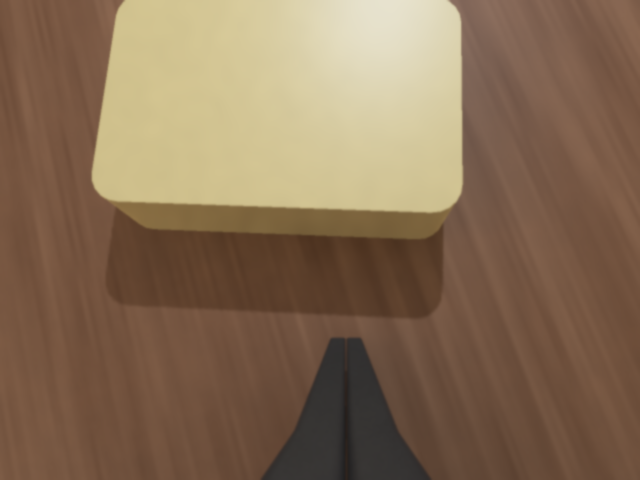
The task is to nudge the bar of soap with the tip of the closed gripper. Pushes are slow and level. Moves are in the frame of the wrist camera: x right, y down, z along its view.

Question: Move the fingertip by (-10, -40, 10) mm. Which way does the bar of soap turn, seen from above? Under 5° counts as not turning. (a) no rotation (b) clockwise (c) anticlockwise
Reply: a
